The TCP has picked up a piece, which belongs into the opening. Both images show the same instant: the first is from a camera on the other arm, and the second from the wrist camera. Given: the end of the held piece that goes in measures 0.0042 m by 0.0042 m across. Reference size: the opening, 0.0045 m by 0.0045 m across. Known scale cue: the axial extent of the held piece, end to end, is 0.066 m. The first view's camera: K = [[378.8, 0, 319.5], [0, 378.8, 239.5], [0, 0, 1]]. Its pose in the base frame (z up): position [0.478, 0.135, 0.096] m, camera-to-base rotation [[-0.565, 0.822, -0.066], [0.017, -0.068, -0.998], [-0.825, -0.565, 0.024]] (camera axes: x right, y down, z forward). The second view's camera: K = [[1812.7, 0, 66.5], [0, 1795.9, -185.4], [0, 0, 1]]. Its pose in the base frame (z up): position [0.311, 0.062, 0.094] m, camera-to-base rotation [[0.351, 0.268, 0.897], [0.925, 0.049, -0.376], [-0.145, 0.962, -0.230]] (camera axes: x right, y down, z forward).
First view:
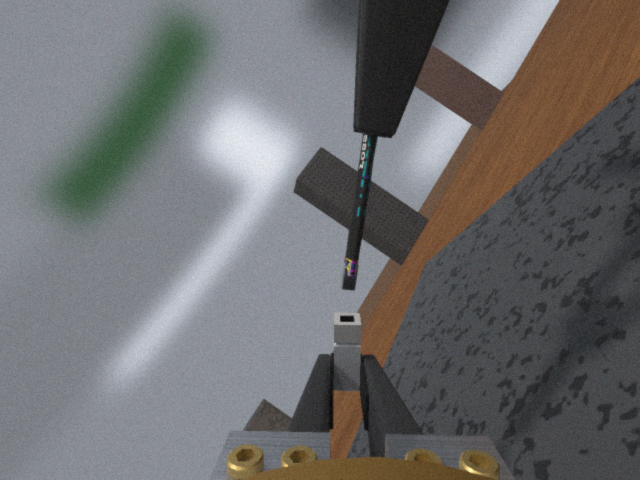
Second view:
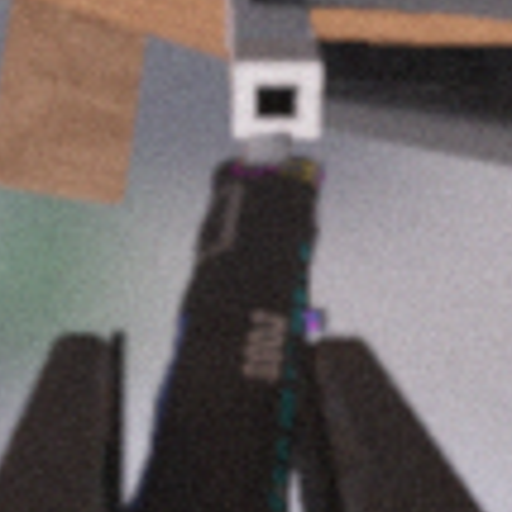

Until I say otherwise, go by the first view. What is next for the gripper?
Swing the piece's rear end 8 deg left and 7 deg towards the camera, pivoting on its leading end. Turn it 6 deg clockwise, as seen from its rear end. Shift the piece 1.0 mm towards the camera. Then push it straight in.
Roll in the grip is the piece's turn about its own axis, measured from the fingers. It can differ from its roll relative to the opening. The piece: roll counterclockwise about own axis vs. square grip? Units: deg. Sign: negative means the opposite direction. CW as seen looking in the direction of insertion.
5
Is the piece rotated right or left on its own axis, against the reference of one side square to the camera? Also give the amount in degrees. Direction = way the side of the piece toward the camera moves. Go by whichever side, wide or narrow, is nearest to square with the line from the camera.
Hard to tell from this view: probably between 4 deg right and 38 deg right. A closer look or another angle would help.
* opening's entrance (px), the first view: (347, 318)
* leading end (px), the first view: (347, 288)
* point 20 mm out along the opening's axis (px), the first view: (347, 257)
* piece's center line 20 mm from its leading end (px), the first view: (356, 223)
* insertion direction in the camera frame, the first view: [0.01, 0.97, 0.26]
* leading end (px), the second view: (272, 151)
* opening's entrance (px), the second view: (277, 102)
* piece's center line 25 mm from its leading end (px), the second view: (251, 270)
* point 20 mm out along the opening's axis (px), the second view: (290, 211)
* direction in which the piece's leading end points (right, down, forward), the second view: [0.18, -0.20, 0.96]
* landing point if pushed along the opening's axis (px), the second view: (266, 102)
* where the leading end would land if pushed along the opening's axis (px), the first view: (346, 317)
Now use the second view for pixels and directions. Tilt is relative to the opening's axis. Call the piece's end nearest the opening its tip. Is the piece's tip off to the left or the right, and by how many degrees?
The right, 6°
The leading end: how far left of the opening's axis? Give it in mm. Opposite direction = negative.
1.0
